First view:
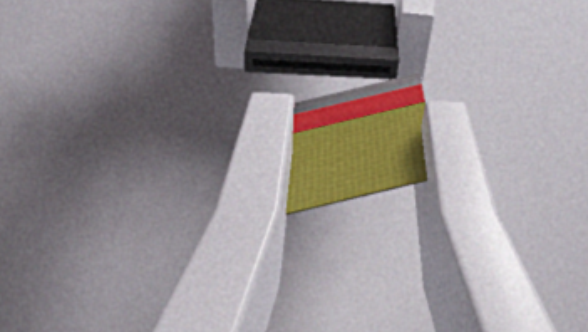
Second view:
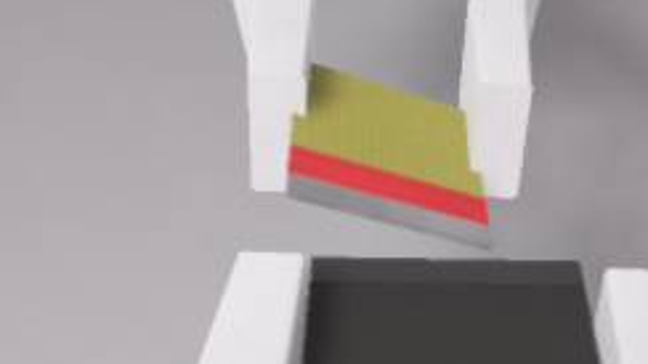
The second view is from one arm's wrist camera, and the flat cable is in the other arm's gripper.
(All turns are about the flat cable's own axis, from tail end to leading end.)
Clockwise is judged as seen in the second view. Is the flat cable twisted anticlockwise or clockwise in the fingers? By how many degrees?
19.2° clockwise

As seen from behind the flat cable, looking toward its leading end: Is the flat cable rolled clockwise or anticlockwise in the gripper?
anticlockwise

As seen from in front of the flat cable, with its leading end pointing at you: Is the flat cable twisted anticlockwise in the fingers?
no
